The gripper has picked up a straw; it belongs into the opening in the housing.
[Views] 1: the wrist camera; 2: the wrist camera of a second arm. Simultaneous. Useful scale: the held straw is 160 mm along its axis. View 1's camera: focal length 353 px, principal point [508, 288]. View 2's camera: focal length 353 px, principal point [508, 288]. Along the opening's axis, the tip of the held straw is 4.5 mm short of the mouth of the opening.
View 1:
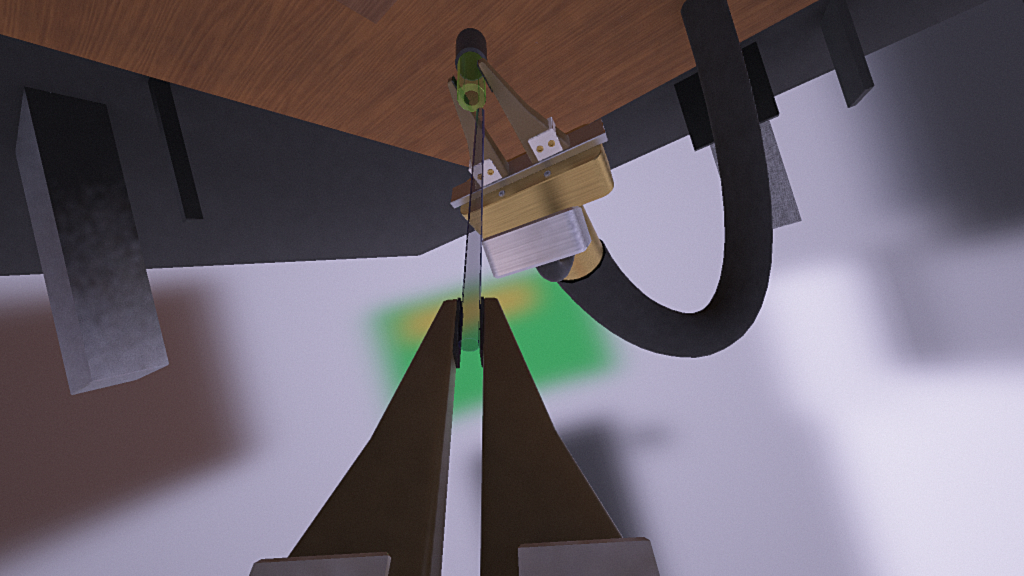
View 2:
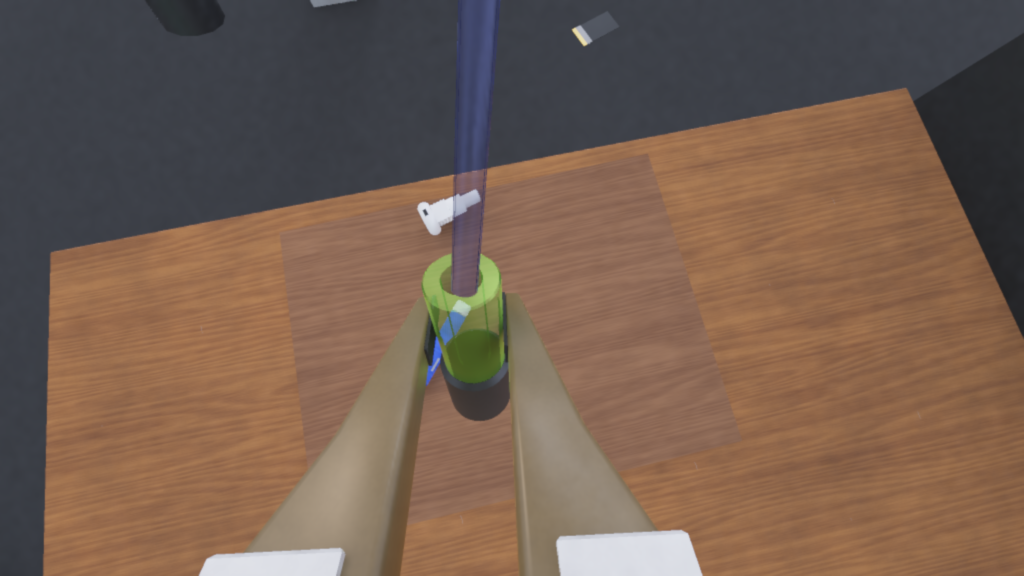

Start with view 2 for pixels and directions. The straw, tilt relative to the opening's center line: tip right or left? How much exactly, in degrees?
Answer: 10 degrees left
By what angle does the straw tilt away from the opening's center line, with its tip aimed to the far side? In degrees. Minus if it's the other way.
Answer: -14
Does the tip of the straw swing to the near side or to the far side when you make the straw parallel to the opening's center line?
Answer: far side
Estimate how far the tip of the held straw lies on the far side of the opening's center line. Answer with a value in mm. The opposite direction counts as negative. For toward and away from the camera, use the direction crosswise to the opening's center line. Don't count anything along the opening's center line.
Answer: -6.8
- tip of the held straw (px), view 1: [480, 112]
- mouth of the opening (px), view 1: [471, 98]
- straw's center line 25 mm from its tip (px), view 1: [479, 127]
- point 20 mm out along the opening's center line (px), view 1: [471, 121]
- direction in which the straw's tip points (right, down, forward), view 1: [-0.04, -0.68, 0.73]
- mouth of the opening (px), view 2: [461, 278]
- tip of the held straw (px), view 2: [464, 289]
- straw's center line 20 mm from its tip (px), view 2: [470, 177]
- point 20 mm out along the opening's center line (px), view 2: [446, 193]
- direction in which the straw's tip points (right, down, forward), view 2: [-0.11, 0.82, 0.56]
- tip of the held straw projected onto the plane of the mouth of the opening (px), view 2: [467, 305]
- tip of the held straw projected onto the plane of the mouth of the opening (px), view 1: [480, 107]
